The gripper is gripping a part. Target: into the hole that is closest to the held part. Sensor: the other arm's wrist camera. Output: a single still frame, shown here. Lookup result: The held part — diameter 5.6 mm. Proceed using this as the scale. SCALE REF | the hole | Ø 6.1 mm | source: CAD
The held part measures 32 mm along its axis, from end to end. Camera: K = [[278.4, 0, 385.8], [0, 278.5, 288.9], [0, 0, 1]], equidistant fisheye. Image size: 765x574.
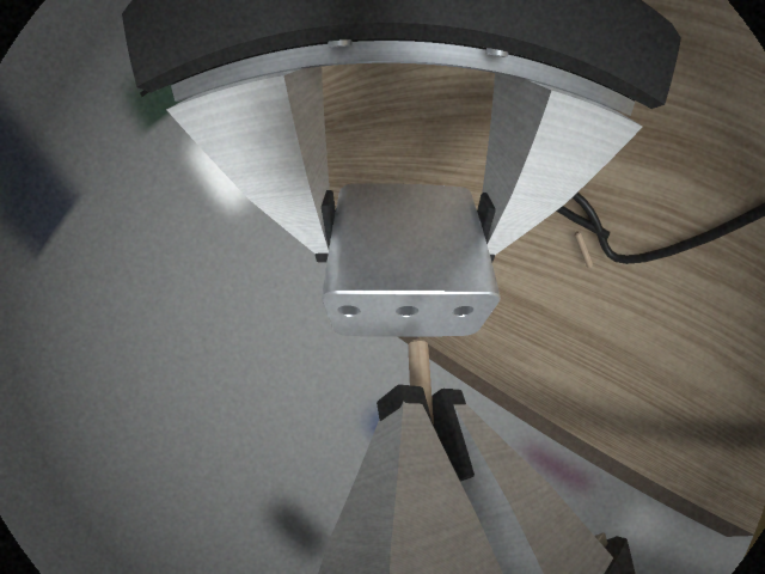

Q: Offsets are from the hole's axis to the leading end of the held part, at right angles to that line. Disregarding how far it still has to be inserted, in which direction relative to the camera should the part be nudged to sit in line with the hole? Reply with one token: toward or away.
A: toward
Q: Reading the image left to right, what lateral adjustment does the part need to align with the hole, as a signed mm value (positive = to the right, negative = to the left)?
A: -2.6 mm
